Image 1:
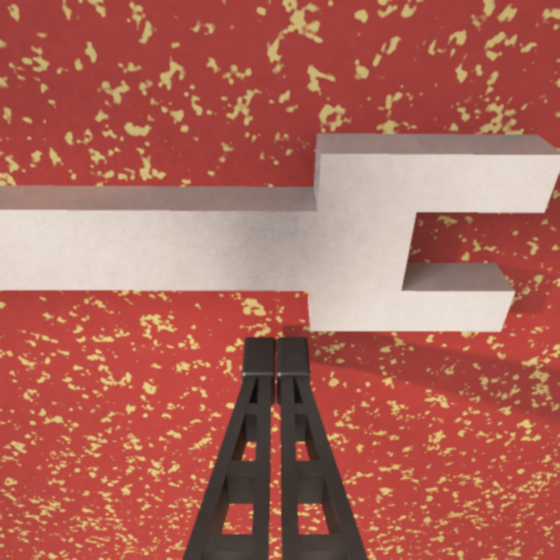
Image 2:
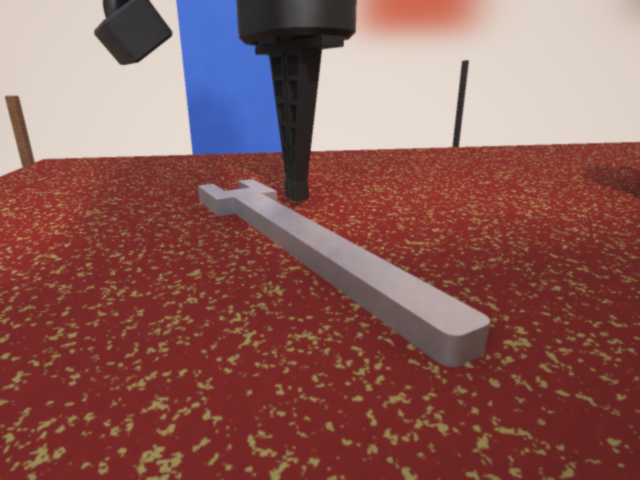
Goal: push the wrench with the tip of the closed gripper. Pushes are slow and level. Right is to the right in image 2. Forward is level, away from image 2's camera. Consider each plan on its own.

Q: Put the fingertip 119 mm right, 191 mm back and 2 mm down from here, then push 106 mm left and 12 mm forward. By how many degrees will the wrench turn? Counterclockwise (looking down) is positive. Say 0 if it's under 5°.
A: -21

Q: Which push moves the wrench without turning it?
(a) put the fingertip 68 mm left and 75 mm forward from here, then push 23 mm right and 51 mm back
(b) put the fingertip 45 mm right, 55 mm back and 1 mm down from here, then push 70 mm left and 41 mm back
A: (a)

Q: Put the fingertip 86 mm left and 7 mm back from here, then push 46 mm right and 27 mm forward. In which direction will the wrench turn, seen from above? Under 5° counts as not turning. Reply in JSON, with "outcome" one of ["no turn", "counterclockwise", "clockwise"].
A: {"outcome": "clockwise"}
